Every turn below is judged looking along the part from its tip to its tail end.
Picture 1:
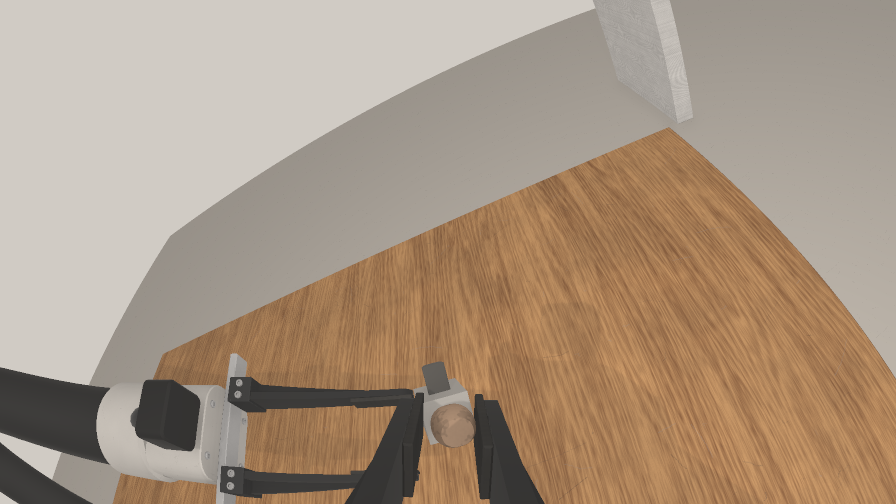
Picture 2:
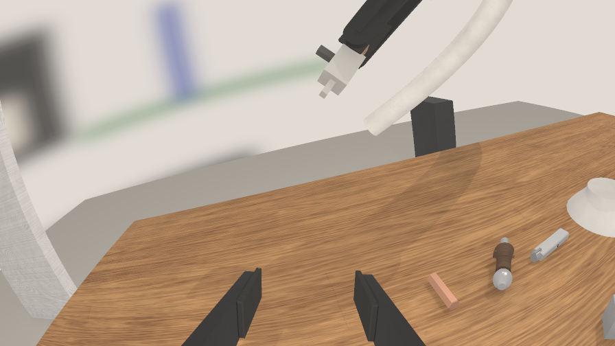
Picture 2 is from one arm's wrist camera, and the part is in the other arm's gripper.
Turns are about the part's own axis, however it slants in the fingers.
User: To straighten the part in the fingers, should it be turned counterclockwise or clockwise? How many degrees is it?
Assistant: counterclockwise, 16 degrees

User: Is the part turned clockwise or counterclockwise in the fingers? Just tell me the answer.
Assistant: clockwise
